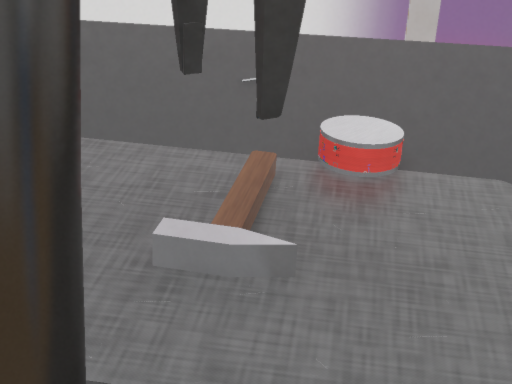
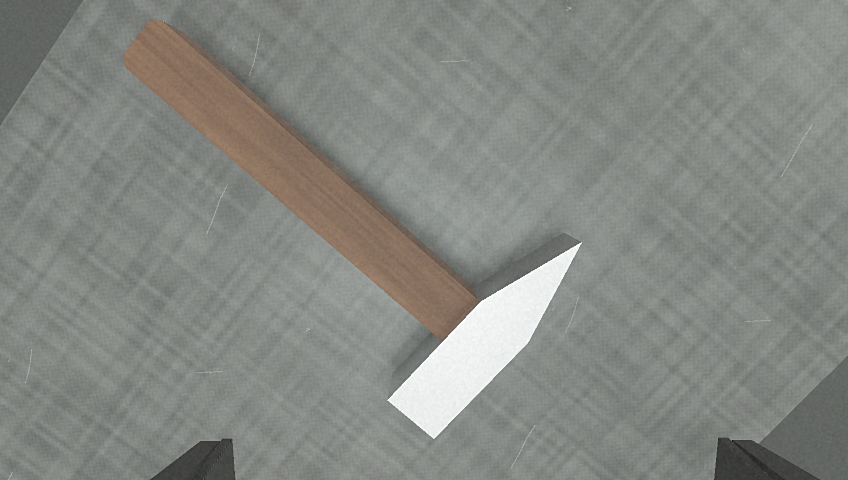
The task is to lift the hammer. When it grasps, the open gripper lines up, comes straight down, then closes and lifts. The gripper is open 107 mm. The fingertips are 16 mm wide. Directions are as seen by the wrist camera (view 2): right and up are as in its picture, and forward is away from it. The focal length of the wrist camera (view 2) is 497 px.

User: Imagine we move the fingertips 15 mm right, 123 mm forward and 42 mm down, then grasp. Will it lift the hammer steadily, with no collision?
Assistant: No.

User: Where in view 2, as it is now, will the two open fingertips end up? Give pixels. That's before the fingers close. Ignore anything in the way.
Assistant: [366, 438] and [593, 437]

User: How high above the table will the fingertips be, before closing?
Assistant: 18 mm
